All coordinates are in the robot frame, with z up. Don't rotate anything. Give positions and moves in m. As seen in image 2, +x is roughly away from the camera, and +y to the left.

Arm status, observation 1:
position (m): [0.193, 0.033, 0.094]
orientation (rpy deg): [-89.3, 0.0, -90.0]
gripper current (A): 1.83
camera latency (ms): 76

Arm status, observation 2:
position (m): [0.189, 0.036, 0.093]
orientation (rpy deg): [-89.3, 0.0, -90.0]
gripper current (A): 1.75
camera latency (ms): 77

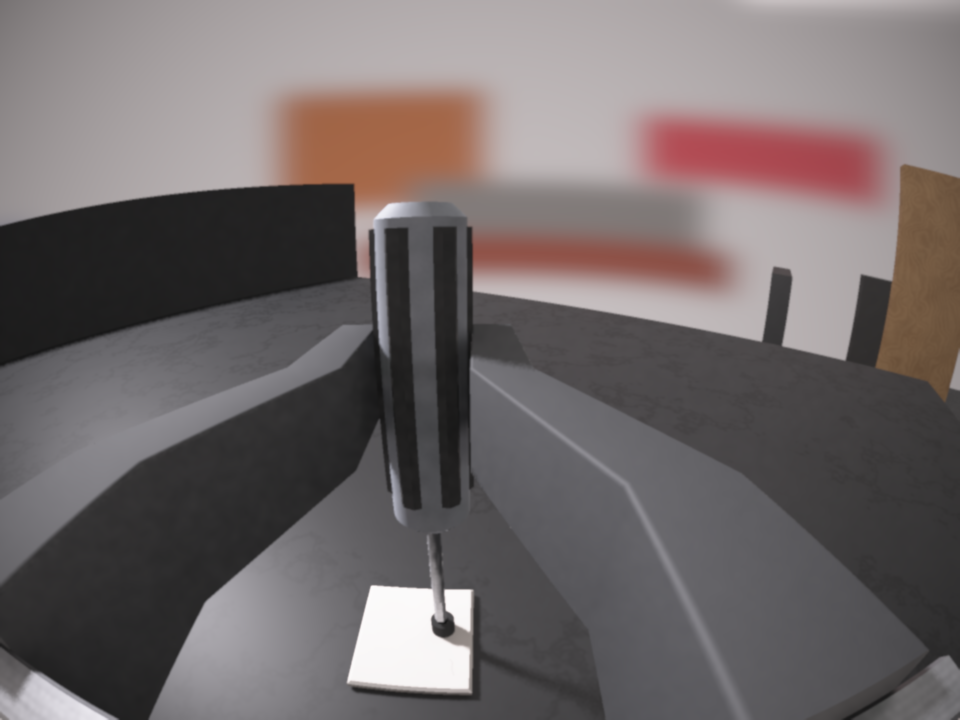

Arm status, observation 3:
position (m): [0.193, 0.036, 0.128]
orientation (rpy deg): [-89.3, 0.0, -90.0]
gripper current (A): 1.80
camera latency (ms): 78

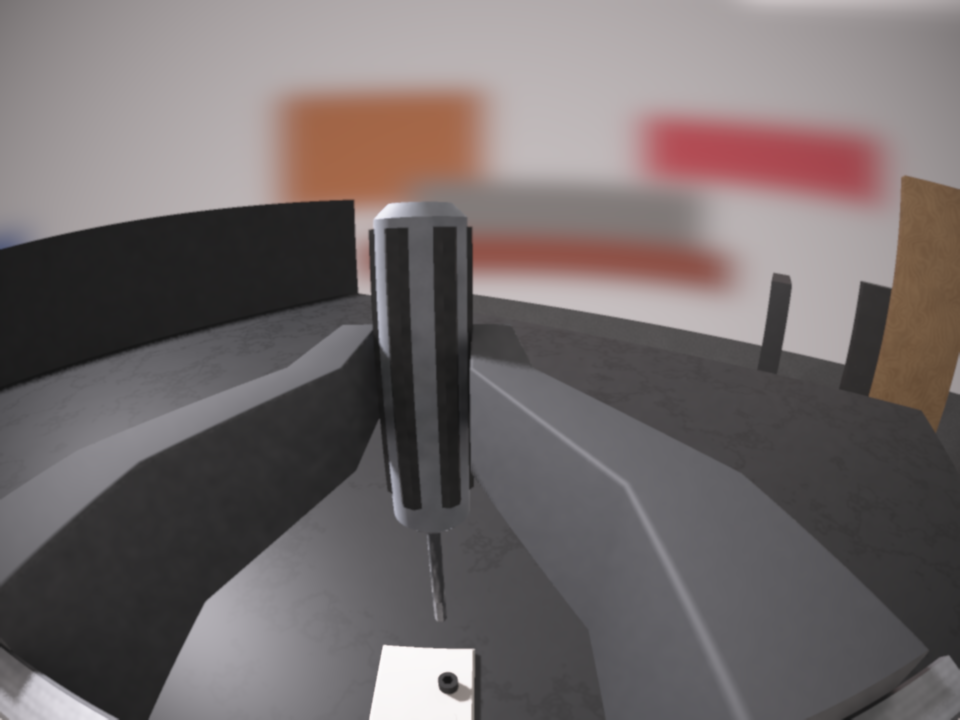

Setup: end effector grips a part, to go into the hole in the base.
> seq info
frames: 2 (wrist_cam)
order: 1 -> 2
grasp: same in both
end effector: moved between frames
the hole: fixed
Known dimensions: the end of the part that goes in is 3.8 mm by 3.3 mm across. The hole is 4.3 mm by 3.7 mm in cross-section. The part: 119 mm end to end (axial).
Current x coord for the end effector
0.193
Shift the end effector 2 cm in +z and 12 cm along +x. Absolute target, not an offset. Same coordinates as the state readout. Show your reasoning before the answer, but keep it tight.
Now at [0.193, 0.036, 0.128]
Move by [0.120, 0.000, 0.020]
x: 0.193 + 0.120 = 0.313
y: 0.036 + 0.000 = 0.036
z: 0.128 + 0.020 = 0.148
Final answer: [0.313, 0.036, 0.148]
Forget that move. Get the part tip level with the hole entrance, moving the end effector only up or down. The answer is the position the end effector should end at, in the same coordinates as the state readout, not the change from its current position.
[0.193, 0.036, 0.092]
